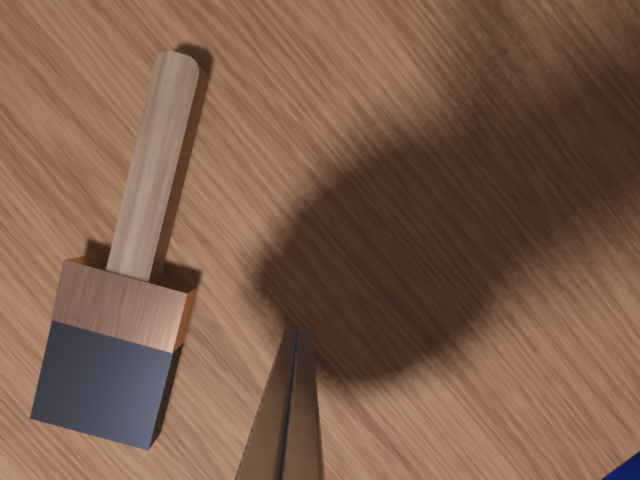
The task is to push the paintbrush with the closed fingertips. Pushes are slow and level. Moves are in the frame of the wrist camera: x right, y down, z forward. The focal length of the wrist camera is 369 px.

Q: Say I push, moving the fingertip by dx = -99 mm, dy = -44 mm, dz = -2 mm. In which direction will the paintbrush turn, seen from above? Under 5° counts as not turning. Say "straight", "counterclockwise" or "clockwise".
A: counterclockwise

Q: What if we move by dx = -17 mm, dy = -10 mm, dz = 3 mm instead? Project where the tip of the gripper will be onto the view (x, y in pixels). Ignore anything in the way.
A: (259, 311)

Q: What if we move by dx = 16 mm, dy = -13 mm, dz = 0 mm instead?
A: (336, 306)

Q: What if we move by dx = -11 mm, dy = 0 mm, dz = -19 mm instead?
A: (266, 350)

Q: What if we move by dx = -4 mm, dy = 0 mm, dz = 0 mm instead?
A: (289, 336)

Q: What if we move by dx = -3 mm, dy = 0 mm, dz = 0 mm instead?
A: (289, 336)
